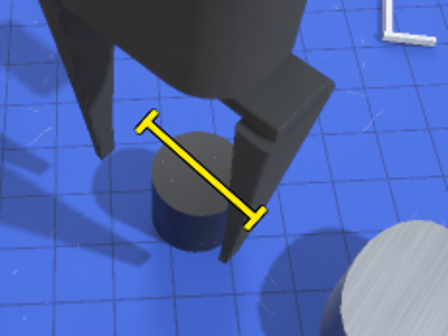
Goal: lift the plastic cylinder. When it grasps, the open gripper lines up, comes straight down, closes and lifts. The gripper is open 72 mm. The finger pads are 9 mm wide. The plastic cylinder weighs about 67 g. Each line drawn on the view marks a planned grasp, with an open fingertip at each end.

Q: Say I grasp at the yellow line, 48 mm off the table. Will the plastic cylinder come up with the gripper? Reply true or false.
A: false
